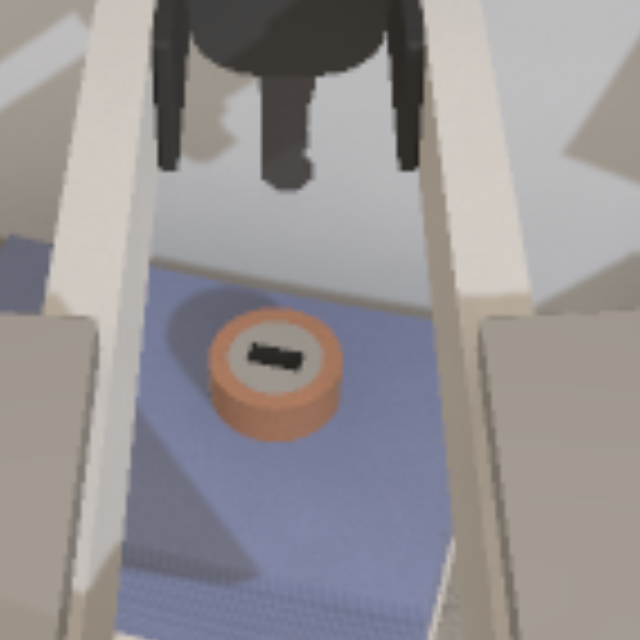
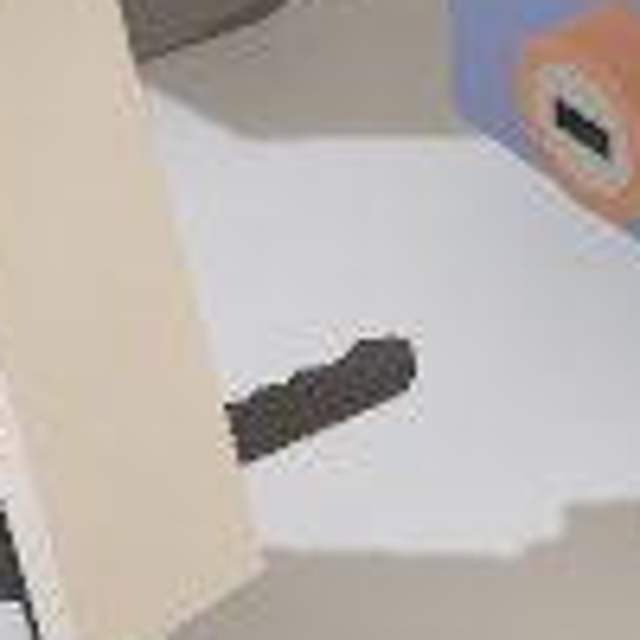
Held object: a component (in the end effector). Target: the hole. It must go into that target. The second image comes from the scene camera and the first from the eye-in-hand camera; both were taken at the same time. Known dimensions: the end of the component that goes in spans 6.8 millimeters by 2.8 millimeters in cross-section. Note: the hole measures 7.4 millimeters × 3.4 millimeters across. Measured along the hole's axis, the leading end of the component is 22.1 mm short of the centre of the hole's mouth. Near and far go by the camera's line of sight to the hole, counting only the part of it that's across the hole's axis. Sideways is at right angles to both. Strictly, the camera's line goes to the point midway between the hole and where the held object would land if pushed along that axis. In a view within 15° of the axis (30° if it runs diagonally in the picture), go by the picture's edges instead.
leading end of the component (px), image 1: (287, 184)
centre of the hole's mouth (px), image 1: (275, 357)
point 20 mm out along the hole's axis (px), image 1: (274, 262)
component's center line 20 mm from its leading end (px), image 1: (288, 86)
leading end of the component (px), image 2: (407, 354)
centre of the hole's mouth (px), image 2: (582, 128)
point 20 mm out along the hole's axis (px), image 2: (411, 227)
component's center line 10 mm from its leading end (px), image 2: (316, 394)
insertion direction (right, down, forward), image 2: [0.77, -0.34, 0.54]
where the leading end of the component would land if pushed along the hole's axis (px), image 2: (593, 242)
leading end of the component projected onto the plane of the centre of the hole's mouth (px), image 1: (287, 291)
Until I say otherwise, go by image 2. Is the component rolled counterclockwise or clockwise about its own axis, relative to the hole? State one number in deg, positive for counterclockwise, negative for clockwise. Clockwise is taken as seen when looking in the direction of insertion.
+14
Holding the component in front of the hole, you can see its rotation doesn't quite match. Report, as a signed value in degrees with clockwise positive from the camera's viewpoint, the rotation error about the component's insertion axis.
-14 degrees
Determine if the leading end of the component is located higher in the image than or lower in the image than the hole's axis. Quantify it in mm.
9.1 mm lower
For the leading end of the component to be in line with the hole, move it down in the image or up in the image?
up
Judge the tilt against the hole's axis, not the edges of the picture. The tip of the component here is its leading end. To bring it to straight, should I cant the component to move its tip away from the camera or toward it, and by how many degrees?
Tip toward the camera, 4°
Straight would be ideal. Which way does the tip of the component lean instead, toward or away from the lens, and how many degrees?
Away from the lens, 4°
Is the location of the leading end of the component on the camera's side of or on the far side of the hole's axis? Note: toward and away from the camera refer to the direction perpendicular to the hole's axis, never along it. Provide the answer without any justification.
far side
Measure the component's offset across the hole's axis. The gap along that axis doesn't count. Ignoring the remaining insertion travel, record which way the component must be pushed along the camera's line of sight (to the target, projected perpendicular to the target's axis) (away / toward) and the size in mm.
Toward, 8.2 mm
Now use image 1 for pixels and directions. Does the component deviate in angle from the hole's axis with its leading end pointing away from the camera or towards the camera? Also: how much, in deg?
7 degrees away
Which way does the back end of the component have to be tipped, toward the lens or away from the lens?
Away from the lens
